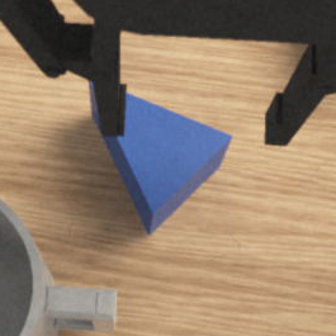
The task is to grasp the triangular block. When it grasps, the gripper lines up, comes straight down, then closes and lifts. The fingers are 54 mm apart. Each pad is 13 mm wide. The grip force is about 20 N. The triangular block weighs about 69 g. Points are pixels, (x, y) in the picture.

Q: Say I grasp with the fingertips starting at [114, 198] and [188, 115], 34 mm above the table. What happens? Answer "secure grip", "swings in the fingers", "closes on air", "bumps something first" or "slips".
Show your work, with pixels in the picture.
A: Way in: clear.
The fingers overlap it by 9 mm from their tips.
Width at the pads: 40 mm
Once gripped, the pads press on it about 20° from head-on.
Weight: about 69 g
Center of mass: [155, 157], 2 mm horizontally from the middle of where it's gripped
The pads can hold that.
Answer: secure grip
